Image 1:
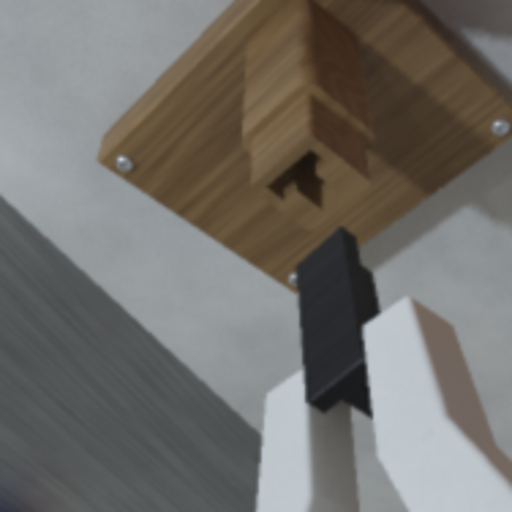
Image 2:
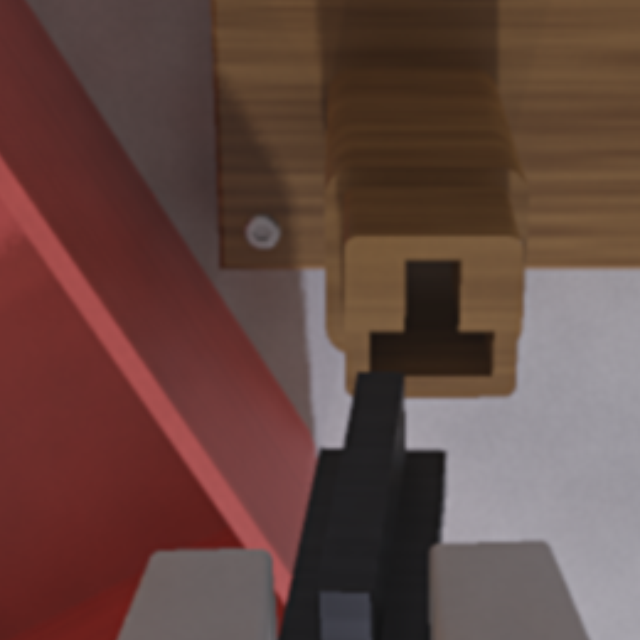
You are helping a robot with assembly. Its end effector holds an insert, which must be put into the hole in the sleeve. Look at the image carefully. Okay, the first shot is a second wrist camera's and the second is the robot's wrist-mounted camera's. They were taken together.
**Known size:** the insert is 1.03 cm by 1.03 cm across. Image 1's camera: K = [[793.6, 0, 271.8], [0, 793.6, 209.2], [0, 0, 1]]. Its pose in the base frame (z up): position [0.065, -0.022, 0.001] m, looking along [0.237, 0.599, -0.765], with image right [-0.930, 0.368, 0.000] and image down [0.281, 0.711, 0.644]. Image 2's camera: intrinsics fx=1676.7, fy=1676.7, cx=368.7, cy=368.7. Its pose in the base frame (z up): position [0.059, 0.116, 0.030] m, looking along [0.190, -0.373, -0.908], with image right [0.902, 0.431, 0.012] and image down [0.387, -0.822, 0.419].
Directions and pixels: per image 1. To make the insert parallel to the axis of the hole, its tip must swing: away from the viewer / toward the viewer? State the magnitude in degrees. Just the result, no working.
7° toward

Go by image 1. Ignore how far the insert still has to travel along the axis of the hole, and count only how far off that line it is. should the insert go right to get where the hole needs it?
no

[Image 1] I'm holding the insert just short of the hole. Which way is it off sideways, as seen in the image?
Right.

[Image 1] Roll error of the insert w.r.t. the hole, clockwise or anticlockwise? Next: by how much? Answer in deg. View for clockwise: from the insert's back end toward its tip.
2° anticlockwise

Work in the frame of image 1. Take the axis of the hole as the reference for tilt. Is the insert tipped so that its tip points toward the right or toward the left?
Its tip points toward the left.

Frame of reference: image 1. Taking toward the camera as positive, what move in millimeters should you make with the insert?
-2.8 mm

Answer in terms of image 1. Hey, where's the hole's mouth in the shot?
[310, 185]

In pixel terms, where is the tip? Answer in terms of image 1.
[341, 262]

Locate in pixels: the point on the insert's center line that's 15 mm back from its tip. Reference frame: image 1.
[351, 326]

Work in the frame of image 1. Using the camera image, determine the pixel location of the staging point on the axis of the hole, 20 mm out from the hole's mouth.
[315, 261]

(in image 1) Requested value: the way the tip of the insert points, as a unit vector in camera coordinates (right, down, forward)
[-0.02, -0.55, 0.83]

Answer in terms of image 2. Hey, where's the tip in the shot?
[382, 426]

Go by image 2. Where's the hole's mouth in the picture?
[432, 319]

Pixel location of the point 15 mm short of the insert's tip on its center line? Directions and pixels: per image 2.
[366, 532]

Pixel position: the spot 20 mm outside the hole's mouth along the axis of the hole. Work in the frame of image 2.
[443, 414]

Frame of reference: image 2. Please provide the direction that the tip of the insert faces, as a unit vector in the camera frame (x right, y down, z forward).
[0.09, -0.47, 0.88]

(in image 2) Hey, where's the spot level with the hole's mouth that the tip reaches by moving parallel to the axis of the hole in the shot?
[377, 312]

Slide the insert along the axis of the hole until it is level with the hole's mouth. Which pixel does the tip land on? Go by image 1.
[332, 171]
